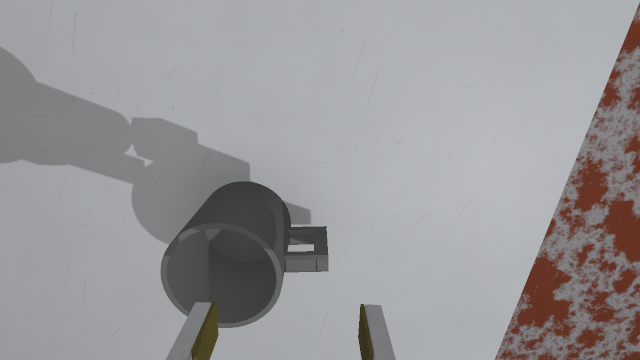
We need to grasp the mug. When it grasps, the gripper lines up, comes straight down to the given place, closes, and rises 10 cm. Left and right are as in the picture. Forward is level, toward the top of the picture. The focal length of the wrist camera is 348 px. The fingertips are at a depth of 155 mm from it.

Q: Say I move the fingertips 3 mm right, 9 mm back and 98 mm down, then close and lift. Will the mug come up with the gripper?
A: Yes

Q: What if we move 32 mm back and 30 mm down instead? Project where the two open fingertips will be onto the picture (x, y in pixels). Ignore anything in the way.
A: (237, 328) and (350, 329)

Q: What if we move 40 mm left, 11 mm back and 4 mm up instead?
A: (127, 345) and (269, 347)

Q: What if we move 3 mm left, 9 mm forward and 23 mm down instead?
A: (221, 271) and (347, 273)

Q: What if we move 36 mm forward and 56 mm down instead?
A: (238, 198) and (349, 200)
